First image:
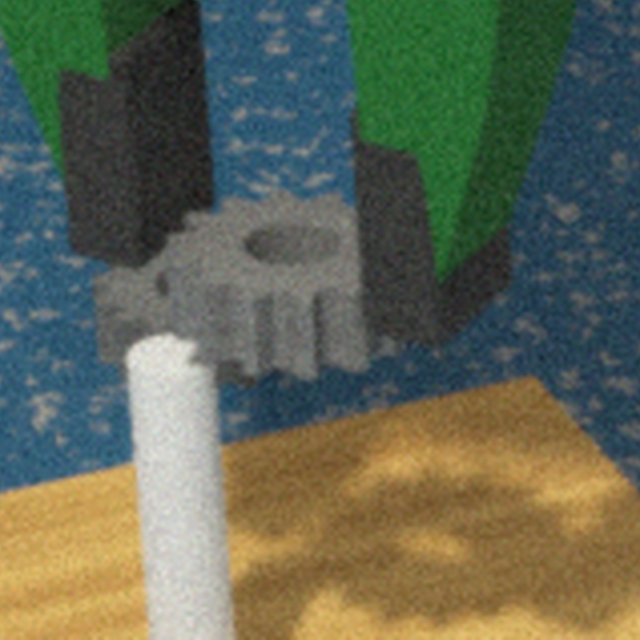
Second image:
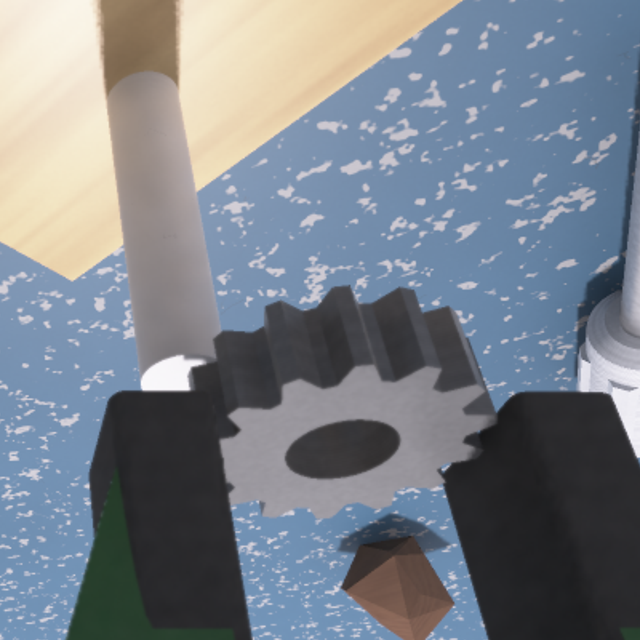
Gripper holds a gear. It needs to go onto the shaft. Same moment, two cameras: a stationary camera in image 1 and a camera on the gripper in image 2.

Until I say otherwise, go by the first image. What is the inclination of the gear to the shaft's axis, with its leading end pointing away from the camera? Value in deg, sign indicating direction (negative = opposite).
-2
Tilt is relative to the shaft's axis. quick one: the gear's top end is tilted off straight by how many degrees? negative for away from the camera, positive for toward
-2°
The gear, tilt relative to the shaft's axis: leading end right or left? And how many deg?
left, 1°
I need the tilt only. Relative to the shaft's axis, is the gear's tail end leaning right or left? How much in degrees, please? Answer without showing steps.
right, 1°
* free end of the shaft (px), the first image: (170, 356)
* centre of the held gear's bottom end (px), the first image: (295, 320)
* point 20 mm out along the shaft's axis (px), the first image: (158, 207)
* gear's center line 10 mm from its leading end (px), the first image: (292, 244)
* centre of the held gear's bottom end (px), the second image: (322, 375)
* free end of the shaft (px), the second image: (184, 379)
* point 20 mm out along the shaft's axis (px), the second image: (207, 529)
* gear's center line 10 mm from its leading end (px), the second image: (341, 450)
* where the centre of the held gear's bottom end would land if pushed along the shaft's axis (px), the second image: (314, 342)
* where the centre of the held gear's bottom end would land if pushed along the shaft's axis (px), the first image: (298, 354)
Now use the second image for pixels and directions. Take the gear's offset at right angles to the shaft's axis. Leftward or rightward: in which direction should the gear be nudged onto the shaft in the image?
Leftward
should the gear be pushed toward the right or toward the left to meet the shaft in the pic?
toward the left
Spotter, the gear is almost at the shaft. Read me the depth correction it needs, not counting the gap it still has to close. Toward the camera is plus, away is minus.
-2.5 mm
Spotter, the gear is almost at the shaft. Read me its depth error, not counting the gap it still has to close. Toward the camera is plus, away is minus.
+2.5 mm
